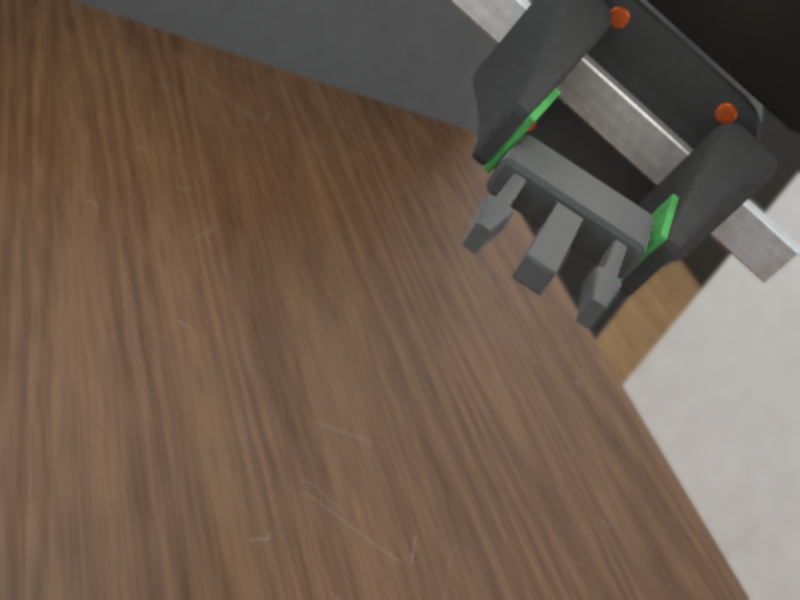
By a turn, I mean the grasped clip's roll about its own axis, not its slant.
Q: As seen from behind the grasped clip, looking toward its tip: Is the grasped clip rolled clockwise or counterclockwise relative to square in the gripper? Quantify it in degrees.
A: clockwise, 8.7 degrees
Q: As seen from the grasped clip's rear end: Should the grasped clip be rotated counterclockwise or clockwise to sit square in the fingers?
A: counterclockwise
